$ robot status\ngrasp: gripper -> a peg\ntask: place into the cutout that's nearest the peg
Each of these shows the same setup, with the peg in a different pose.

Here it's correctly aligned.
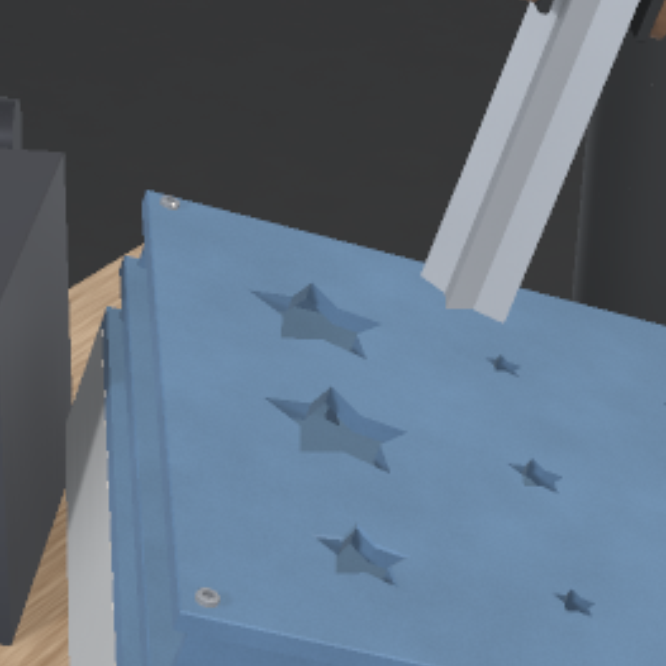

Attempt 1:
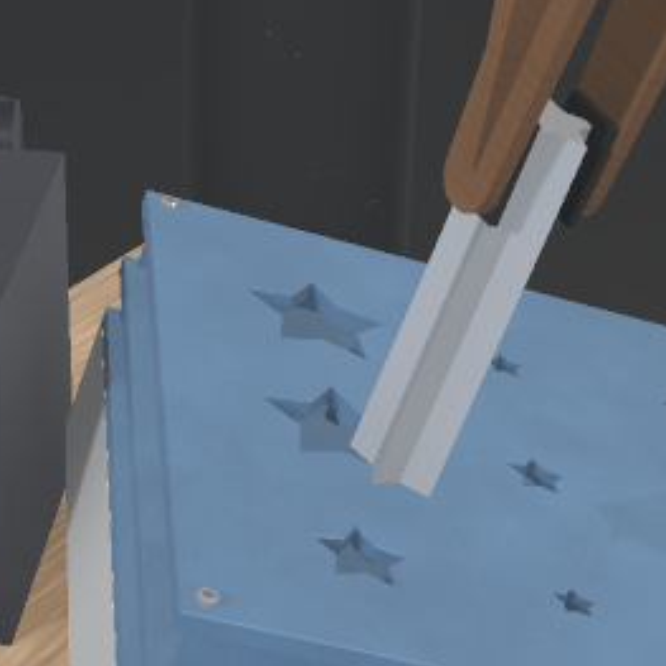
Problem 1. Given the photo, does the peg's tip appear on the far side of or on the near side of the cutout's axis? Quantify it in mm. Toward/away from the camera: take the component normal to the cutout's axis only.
near side, 7.3 mm
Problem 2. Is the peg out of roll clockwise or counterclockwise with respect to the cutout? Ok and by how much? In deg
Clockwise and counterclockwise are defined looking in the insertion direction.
clockwise, 1 degree
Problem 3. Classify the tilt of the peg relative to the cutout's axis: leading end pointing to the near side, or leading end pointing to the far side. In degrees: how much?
far side, 3 degrees
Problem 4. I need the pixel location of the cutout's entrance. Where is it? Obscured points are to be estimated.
[362, 554]

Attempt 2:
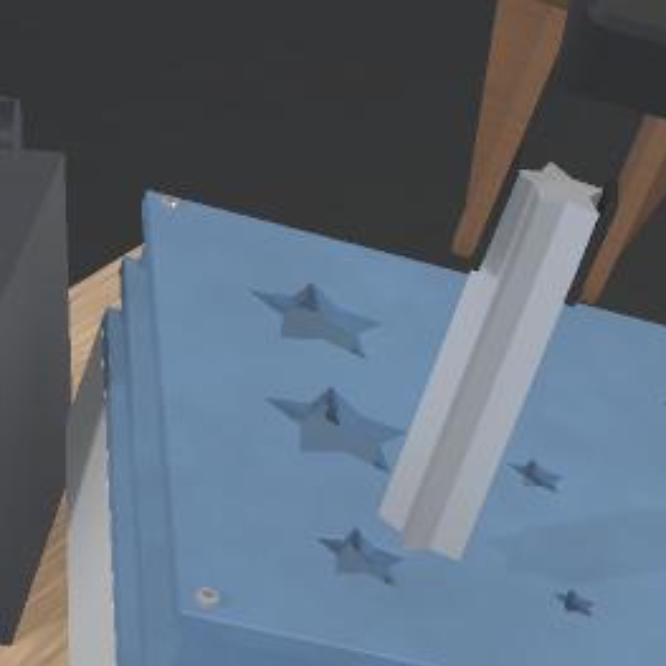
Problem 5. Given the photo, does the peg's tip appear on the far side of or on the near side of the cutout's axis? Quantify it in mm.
near side, 2.1 mm
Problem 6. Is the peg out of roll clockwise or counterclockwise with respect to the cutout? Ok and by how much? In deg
counterclockwise, 2 degrees
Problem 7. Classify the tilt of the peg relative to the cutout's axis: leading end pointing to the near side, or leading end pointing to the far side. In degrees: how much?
far side, 2 degrees
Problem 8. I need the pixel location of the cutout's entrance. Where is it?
[362, 554]

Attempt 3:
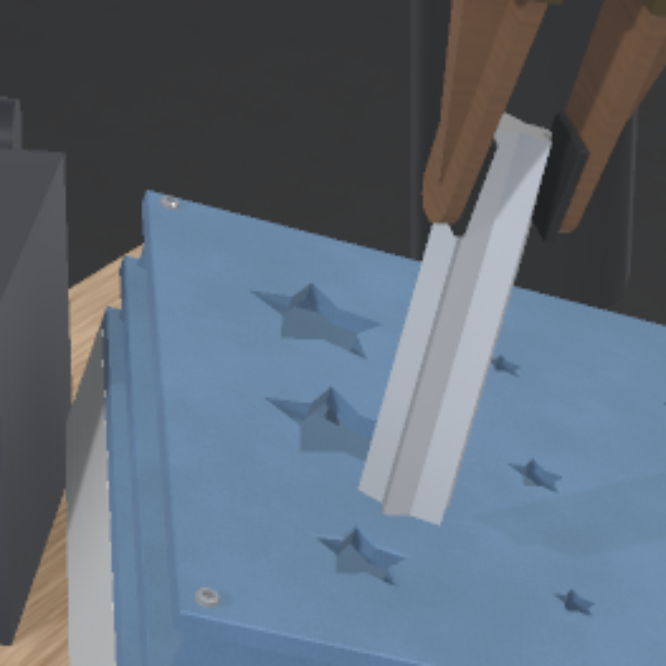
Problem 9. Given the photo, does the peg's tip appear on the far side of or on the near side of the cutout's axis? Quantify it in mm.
far side, 2.5 mm
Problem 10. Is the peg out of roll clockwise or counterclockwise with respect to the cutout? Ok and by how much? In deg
clockwise, 2 degrees
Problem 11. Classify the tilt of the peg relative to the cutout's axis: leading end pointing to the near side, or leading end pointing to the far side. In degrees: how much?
near side, 10 degrees
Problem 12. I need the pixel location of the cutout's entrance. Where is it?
[362, 554]

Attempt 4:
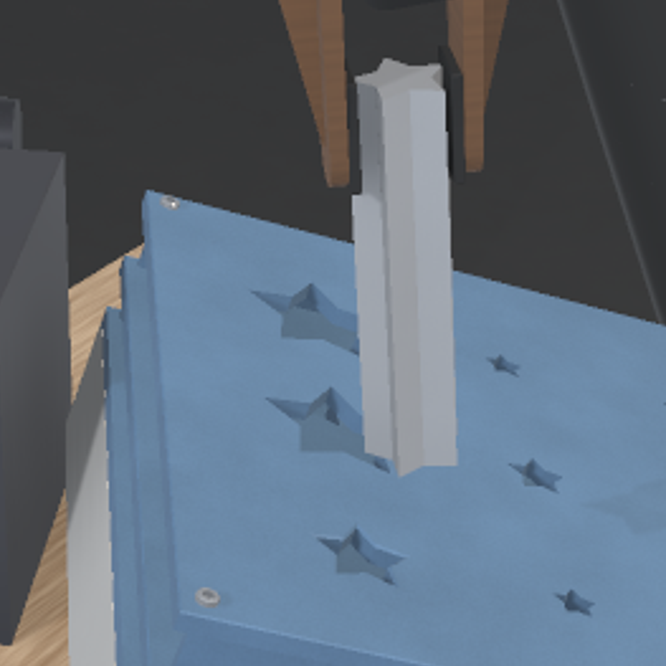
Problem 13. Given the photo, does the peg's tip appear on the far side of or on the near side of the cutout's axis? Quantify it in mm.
near side, 0.8 mm
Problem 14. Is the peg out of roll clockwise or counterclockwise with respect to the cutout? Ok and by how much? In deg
counterclockwise, 10 degrees
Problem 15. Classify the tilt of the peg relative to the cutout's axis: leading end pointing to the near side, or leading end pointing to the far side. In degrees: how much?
far side, 7 degrees
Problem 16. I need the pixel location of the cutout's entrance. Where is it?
[362, 554]

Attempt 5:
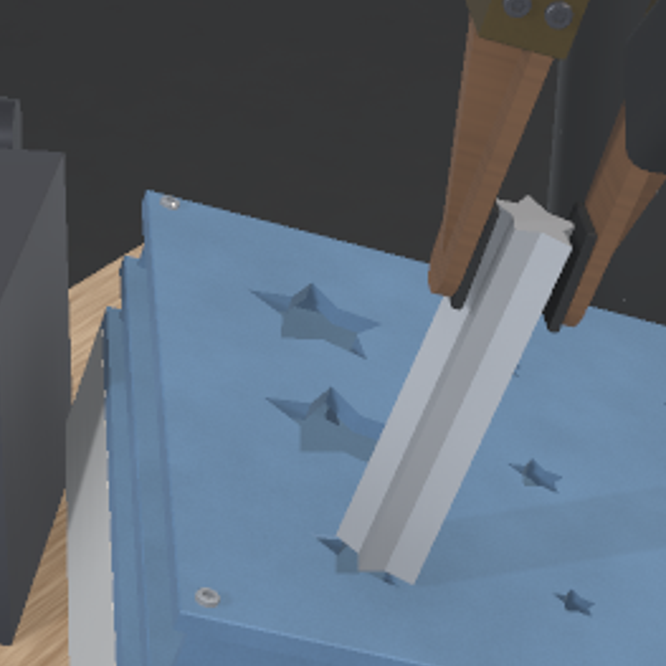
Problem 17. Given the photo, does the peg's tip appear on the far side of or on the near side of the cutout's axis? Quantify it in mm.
far side, 0.8 mm
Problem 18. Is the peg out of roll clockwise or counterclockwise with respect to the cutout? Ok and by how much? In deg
0 degrees
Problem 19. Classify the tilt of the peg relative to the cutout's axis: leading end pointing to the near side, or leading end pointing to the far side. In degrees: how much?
near side, 1 degree
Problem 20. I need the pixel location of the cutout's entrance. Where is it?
[362, 554]
